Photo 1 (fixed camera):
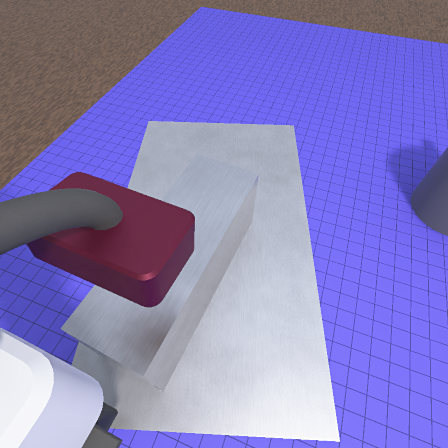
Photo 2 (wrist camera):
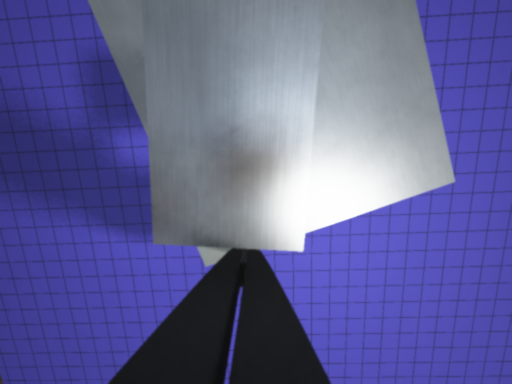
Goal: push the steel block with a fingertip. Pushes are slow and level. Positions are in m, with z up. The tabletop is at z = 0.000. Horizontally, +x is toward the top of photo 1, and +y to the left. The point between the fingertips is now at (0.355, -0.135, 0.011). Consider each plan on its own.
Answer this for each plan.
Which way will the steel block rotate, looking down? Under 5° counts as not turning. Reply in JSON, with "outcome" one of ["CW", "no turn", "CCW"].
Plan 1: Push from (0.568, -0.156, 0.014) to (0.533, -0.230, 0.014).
{"outcome": "CW"}
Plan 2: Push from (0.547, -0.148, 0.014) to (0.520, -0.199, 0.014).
{"outcome": "CW"}
